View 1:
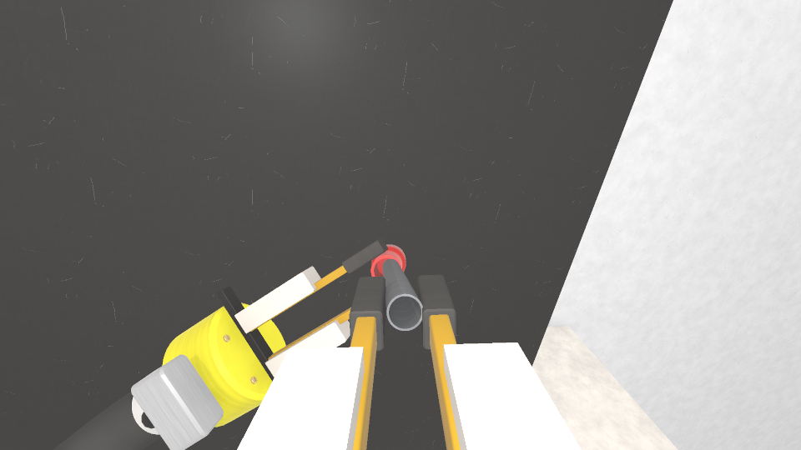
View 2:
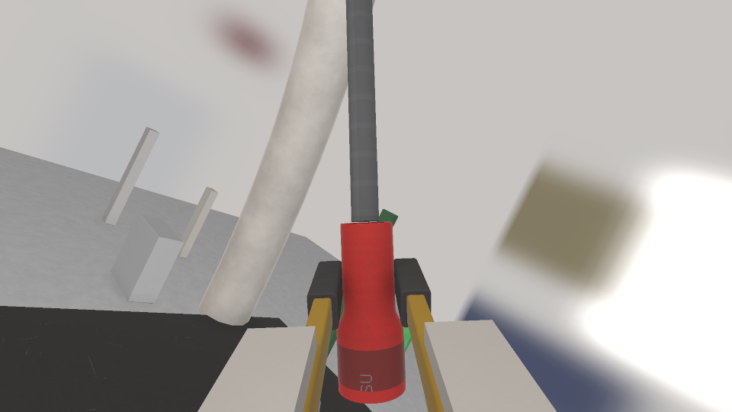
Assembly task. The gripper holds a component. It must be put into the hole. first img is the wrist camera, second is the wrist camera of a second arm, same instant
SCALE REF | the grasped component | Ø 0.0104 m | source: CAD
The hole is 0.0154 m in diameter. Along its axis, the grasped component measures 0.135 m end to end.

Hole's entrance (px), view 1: (386, 270)
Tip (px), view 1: (390, 267)
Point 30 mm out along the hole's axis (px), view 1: (384, 278)
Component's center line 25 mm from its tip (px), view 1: (392, 271)
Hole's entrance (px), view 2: (366, 222)
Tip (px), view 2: (365, 221)
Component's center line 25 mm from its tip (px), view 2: (363, 155)
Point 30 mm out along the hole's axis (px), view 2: (363, 141)
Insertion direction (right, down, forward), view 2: [0.04, 1.00, -0.02]
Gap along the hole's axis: 0.5 mm
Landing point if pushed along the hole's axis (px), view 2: (365, 222)
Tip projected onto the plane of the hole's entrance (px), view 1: (390, 267)
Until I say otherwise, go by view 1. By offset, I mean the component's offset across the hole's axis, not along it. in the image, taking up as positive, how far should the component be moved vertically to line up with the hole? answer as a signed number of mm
-2.3 mm
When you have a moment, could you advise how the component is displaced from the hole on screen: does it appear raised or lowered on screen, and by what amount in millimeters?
Raised, 2.3 mm
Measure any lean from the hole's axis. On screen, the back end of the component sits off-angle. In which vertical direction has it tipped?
Up
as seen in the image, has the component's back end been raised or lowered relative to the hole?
it's been raised.
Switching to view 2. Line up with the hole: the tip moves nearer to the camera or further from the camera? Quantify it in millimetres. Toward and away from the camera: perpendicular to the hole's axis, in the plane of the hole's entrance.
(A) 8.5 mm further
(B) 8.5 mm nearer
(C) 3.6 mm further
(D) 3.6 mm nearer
D
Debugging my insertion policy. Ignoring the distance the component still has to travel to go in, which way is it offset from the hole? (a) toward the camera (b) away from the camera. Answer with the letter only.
b
